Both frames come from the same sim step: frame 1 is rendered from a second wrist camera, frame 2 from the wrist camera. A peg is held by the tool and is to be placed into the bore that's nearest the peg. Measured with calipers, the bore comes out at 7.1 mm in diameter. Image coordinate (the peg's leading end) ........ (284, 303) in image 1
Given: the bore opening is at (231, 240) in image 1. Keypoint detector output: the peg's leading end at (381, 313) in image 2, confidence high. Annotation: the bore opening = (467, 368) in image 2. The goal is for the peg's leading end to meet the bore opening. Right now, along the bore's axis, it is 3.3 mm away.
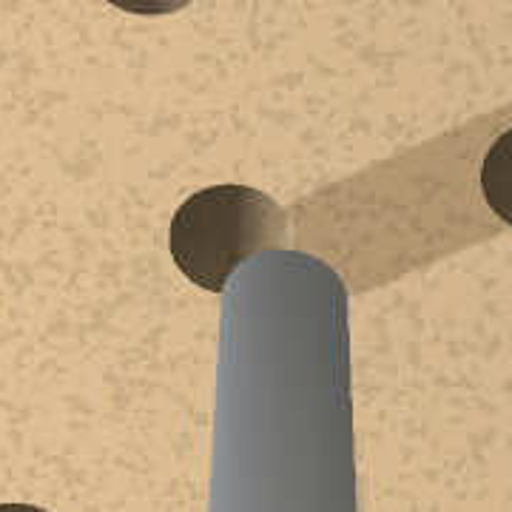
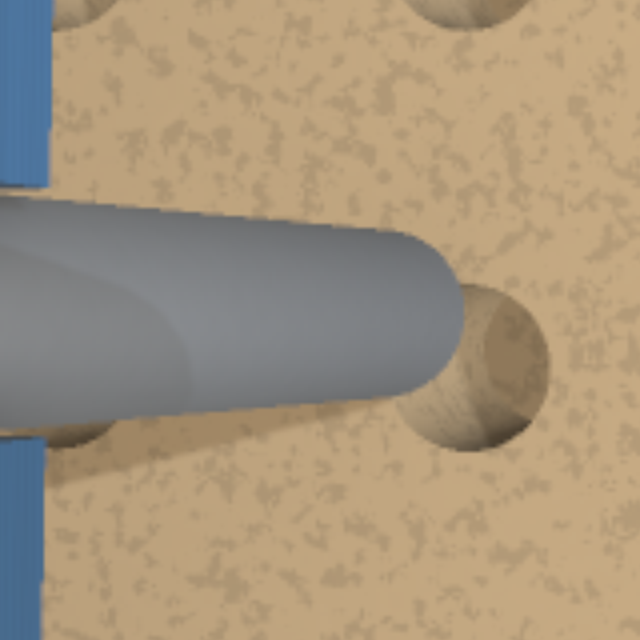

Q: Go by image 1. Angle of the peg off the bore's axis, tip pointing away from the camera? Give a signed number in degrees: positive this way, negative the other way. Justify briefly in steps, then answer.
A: Tip at (284, 303)
10 mm back along its center line: (283, 428)
If it were straight, that would be at (283, 420)
The difference has a component of 8.1 px farther from the camera
At about 17.18 px/mm, that's 8.1 / 17.18 = 0.5 mm
Its tail end leans asin(0.5 / 10) = 3° that way, so its tip points closer to the camera
Final answer: -3
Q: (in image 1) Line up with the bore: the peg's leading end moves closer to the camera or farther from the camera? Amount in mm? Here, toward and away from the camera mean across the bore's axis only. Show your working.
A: Image 1: tip at (284, 303), bore at (231, 240)
Image 2: tip at (381, 313), bore at (467, 368)
Let g be the gap along the axis, d the offset away from image 1's camera, and s the offset to the right in image 1
s ≈ 3.0 mm
In image 1 it looks 3.1 mm out along the axis: 0.53 g + 0.85 d - 0.02 s = 3.1
In image 2 it looks 2.9 mm out along the axis: 0.33 g - 0.43 d + 0.84 s = 2.9
Solving: g = 3.3 mm, d = 1.7 mm
Final answer: 1.7 mm closer
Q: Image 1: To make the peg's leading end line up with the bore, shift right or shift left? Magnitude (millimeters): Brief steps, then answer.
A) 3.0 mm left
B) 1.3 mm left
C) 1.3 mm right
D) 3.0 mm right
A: Tip at (284, 303), bore at (231, 240)
Gap along the axis ≈ 3.3 mm
Pushed straight in, it lands at (284, 268)
Its miss has a component of 53.7 px right
Scale that way ≈ 17.85 px/mm
Offset = 53.7 / 17.85 = 3.0 mm
Final answer: A
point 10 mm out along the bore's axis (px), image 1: (225, 347)
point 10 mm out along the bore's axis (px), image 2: (378, 385)
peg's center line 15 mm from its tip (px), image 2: (226, 313)
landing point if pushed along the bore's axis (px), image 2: (411, 310)
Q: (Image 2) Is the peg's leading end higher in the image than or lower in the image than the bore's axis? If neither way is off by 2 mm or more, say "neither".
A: higher
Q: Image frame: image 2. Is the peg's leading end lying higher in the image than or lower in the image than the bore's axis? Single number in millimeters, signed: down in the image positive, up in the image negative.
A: -2.8
